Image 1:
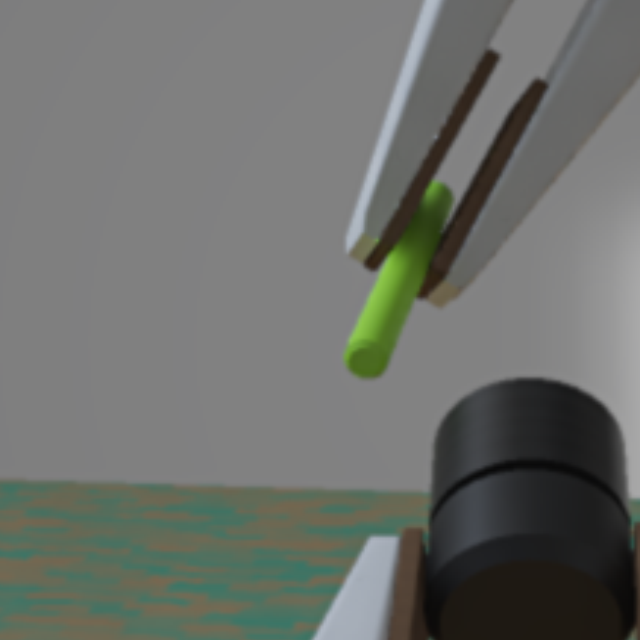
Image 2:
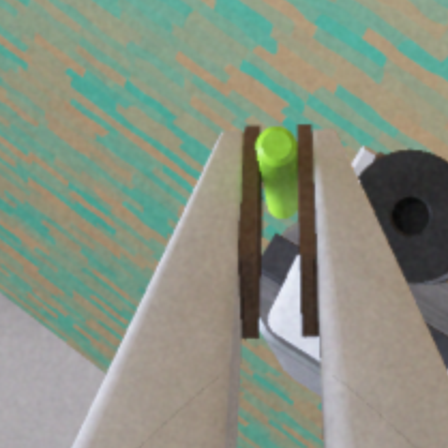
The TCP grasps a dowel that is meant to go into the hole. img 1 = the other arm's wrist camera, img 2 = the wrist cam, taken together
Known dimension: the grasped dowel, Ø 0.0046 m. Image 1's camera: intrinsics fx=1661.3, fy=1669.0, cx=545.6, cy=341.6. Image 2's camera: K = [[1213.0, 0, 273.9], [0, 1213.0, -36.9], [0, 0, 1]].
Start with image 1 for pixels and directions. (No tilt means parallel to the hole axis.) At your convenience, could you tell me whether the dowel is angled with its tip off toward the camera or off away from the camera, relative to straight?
Toward
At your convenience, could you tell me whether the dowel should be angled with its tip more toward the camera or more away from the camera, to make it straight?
Away
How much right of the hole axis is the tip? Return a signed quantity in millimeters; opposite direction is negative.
-17.1
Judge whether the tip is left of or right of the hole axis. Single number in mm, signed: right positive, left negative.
-17.1
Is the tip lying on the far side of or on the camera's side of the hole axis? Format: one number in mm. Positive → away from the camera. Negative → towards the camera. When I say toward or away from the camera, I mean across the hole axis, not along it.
-6.1
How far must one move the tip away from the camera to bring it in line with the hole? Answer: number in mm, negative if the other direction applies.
6.1
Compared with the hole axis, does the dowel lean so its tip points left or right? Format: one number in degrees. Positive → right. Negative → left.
-8
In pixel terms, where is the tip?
[364, 362]
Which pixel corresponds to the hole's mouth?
[529, 451]
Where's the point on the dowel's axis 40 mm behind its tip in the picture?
[432, 206]
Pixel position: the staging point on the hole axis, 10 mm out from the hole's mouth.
[528, 389]
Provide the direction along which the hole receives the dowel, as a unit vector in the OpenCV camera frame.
[0.01, 0.60, -0.80]
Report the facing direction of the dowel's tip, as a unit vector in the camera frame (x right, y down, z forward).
[-0.11, 0.46, -0.88]
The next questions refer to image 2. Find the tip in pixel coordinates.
[283, 203]
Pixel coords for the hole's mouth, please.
[410, 215]
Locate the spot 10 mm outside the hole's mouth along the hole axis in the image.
[403, 210]
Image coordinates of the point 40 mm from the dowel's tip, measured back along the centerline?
[277, 150]
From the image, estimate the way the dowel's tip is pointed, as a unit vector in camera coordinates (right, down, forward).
[0.02, 0.34, 0.94]
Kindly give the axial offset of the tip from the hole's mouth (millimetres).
5.3 mm
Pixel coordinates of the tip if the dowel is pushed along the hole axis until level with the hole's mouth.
[290, 206]
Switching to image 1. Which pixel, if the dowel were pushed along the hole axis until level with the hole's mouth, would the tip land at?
[360, 395]
